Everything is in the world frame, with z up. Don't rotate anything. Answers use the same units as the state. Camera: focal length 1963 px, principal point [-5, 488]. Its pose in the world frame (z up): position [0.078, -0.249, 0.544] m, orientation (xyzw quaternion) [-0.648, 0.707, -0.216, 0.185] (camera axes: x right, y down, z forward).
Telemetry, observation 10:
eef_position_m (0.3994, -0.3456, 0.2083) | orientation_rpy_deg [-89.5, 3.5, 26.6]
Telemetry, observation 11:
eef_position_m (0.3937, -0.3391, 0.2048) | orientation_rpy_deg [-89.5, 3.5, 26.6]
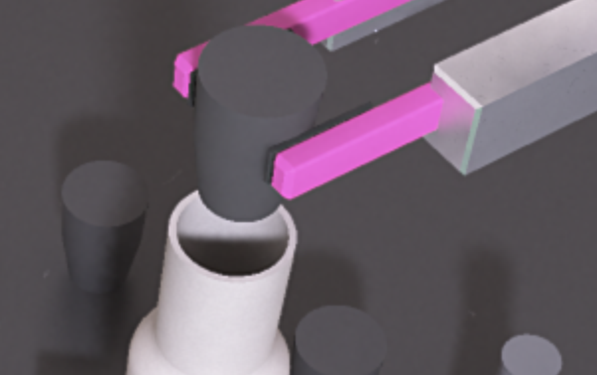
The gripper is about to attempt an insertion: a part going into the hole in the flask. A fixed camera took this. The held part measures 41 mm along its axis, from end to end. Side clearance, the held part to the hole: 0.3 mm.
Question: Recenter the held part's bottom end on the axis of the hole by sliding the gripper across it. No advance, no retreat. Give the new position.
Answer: (0.3921, -0.3386, 0.2048)
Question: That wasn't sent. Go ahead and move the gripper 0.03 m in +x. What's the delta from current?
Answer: (0.0300, 0.0000, 0.0000)
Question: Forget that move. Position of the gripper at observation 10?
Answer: (0.3994, -0.3456, 0.2083)
